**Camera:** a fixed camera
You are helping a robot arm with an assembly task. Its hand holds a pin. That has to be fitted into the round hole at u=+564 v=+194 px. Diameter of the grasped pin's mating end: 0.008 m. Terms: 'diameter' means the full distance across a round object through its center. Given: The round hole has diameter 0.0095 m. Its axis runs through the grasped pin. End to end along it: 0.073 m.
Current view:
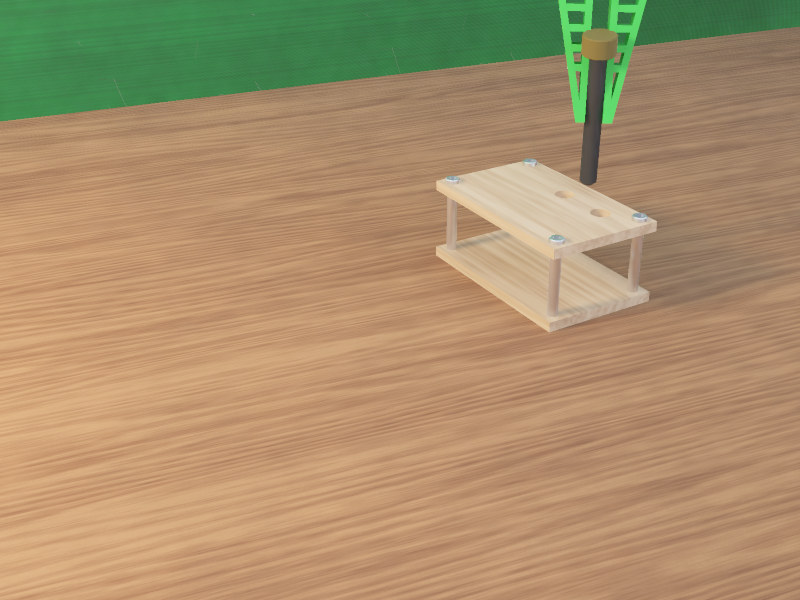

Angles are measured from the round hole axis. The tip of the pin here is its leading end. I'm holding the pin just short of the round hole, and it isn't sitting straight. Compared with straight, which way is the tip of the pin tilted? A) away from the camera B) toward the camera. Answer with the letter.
A
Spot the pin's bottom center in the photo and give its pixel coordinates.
(587, 182)
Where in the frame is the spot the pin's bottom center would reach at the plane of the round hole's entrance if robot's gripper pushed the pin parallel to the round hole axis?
(587, 188)
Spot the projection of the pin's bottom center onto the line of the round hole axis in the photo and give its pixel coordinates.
(565, 189)
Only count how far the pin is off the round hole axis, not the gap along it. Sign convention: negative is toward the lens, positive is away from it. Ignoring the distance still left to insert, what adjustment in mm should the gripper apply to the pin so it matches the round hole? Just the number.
-9.6
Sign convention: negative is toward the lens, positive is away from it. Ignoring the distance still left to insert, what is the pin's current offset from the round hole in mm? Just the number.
9.6
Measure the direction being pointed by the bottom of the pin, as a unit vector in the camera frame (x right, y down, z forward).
[0.02, 0.82, 0.57]
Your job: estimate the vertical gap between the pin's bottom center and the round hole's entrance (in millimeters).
2.7 mm
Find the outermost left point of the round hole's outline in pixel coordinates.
(554, 193)
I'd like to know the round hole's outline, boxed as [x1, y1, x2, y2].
[554, 190, 575, 198]
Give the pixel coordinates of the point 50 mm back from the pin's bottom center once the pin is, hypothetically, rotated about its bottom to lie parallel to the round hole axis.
(595, 78)
